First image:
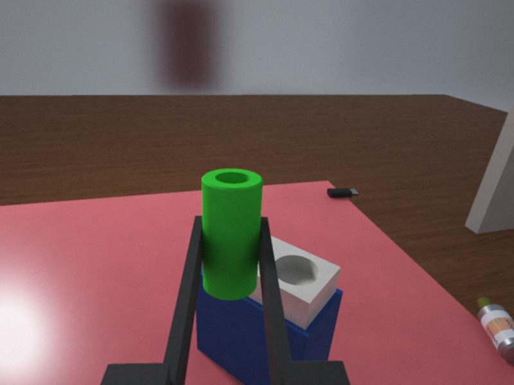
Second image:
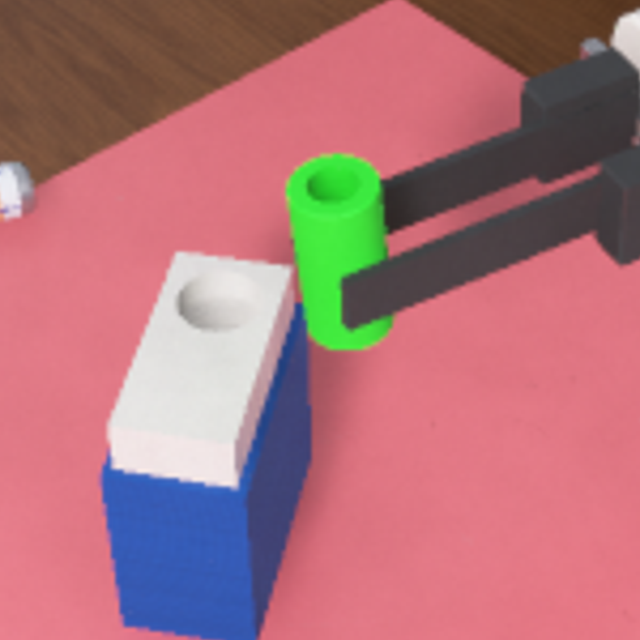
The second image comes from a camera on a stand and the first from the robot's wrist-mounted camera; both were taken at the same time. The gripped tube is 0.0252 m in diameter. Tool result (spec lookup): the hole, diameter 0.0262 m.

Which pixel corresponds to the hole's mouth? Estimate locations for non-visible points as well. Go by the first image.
(295, 269)
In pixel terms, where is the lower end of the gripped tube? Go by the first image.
(230, 282)
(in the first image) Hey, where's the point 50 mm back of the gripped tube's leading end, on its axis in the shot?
(232, 182)
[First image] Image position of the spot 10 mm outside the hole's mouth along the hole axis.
(297, 254)
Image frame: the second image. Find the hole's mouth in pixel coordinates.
(219, 300)
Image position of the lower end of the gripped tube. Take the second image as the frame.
(350, 318)
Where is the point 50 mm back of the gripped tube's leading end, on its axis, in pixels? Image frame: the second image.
(333, 190)
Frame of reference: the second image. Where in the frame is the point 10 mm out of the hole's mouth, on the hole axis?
(217, 276)
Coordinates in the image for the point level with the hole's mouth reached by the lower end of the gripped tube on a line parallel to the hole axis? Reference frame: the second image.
(350, 348)
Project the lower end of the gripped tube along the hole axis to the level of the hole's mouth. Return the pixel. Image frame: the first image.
(229, 302)
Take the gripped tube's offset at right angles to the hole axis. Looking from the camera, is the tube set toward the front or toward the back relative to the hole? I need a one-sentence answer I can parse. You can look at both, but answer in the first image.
It is set toward the front.
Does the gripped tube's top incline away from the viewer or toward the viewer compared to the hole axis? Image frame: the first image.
away
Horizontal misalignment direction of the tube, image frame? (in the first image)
left
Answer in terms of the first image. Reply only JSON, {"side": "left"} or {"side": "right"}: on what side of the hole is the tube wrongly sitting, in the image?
{"side": "left"}
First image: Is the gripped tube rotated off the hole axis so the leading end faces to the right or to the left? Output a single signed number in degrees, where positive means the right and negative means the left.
1
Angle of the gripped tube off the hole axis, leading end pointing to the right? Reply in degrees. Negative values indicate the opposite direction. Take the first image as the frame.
1
